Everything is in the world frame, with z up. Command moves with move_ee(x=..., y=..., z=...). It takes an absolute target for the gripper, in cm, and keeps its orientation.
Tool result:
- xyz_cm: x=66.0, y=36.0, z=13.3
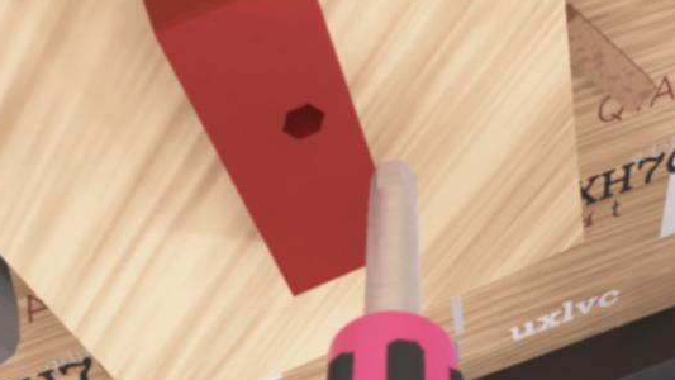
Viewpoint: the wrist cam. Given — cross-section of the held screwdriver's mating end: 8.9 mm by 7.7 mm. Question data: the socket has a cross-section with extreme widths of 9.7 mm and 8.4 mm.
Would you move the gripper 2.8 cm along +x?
move_ee(x=68.8, y=36.0, z=13.3)
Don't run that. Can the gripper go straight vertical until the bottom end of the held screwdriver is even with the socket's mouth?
move_ee(x=66.0, y=36.0, z=10.5)
